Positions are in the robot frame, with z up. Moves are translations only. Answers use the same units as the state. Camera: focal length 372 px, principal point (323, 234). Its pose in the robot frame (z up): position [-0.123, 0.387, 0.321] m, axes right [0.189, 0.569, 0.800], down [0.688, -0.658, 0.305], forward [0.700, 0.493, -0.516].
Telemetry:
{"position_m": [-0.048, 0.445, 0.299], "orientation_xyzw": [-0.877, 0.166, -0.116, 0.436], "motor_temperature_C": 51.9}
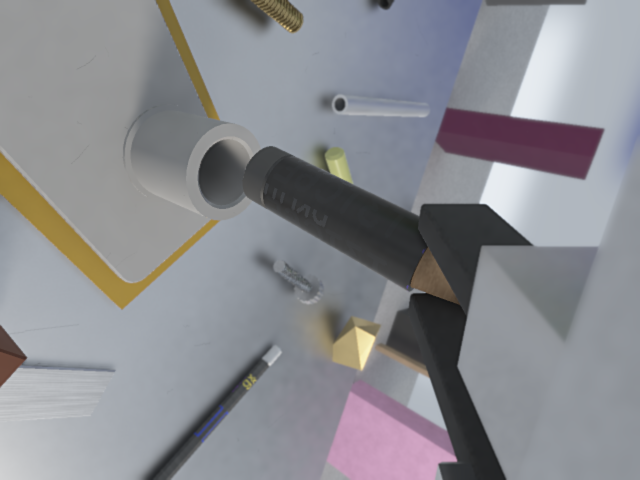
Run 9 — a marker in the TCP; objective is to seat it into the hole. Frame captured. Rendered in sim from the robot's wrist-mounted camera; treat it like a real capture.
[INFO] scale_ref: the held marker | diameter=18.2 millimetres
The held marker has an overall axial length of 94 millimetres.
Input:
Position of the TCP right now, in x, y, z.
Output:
[-0.048, 0.445, 0.299]
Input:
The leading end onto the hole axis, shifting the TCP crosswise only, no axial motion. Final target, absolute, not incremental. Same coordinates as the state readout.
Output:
[-0.045, 0.443, 0.299]
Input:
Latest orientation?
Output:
[-0.877, 0.166, -0.116, 0.436]
